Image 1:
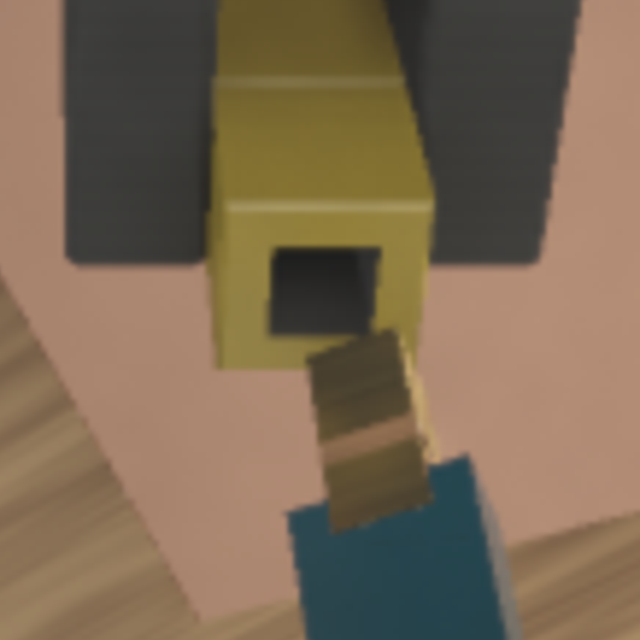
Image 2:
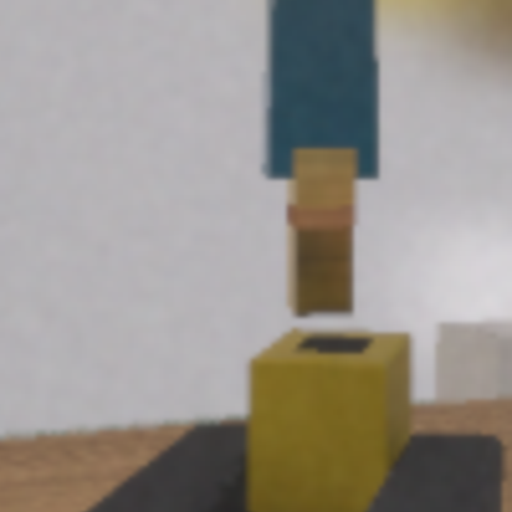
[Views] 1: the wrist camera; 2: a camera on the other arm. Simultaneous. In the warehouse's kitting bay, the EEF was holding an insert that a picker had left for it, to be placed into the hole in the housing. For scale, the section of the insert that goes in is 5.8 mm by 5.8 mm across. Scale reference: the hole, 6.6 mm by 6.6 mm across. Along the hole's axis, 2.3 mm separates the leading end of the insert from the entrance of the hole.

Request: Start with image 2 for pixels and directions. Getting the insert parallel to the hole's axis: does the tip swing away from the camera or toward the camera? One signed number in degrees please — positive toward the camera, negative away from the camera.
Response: 0

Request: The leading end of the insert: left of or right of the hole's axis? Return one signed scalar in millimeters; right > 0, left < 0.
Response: -2

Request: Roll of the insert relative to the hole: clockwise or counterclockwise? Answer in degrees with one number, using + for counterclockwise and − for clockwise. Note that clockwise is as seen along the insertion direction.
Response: 24

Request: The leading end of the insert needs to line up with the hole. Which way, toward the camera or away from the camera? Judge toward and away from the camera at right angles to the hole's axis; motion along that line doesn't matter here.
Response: toward

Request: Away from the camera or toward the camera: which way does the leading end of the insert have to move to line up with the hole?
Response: toward
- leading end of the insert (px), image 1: (366, 373)
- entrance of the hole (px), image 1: (322, 292)
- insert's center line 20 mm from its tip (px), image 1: (407, 598)
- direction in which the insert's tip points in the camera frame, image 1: [0.00, -0.58, 0.81]
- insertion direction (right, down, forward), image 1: [0.00, -0.58, 0.81]
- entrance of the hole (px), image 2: (335, 344)
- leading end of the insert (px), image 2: (319, 309)
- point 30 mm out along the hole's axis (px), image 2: (337, 30)
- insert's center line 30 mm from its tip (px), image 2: (321, 8)
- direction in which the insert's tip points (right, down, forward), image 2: [-0.02, 1.00, 0.06]
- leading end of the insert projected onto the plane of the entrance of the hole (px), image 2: (319, 332)
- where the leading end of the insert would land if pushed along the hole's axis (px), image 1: (361, 351)
